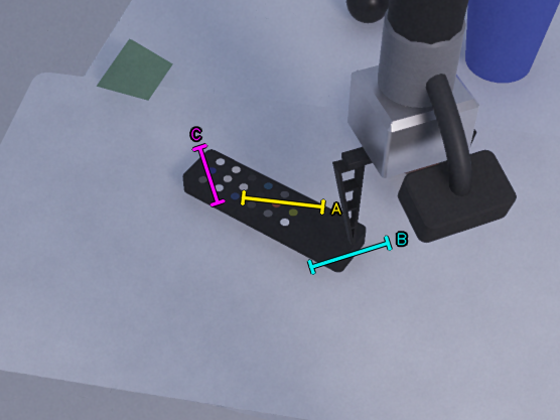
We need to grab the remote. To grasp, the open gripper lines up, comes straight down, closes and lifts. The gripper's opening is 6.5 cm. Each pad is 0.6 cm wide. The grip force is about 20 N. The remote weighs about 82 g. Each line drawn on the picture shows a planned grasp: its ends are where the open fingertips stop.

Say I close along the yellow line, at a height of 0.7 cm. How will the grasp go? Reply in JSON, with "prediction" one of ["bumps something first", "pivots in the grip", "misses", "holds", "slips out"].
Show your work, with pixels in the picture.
Open fingertips: (243, 197) and (322, 206)
Way in: a finger hits the remote at (242, 193).
Answer: {"prediction": "bumps something first"}
